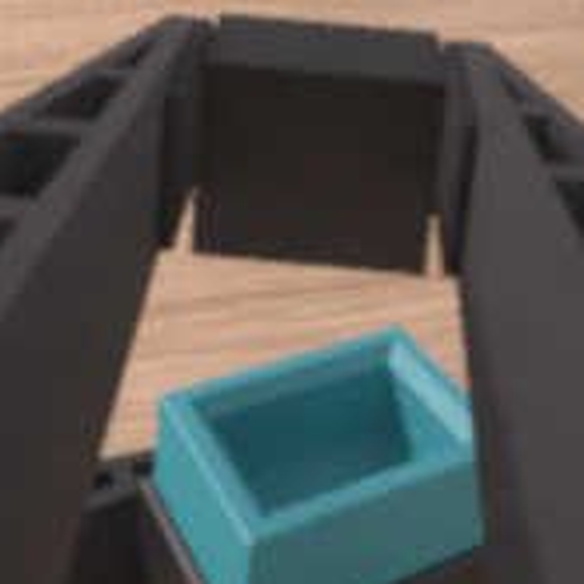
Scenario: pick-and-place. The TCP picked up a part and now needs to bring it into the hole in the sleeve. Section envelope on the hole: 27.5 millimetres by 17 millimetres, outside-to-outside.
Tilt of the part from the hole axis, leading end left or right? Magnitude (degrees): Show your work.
Leading end at (310, 230)
20 mm back along its center line: (324, 70)
If it were straight, that would be at (324, 70)
The difference has a component of 0.0 px right
At about 8.95 px/mm, that's 0.0 / 8.95 = 0.0 mm
Its rear end leans asin(0.0 / 20) = 0° that way
=> 0°
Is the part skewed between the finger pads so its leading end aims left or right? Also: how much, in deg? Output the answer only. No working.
0°
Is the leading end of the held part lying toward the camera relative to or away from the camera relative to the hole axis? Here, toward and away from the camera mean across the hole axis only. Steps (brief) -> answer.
Leading end at (310, 230), hole at (336, 417)
Gap along the axis ≈ 27.2 mm
Pushed straight in, it lands at (293, 428)
Its miss has a component of 15.2 px toward the camera
Scale that way ≈ 5.6 px/mm
Offset = 15.2 / 5.6 = 2.7 mm
=> toward
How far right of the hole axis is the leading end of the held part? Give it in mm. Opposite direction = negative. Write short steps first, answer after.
Leading end at (310, 230), hole at (336, 417)
Gap along the axis ≈ 27.2 mm
Pushed straight in, it lands at (293, 428)
Its miss has a component of 41.7 px left
Scale that way ≈ 8.07 px/mm
Offset = 41.7 / 8.07 = 5.2 mm
=> -5.2
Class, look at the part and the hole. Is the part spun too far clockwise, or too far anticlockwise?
clockwise
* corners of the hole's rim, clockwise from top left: (207, 405), (390, 350), (464, 430), (269, 500)
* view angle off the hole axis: 51°
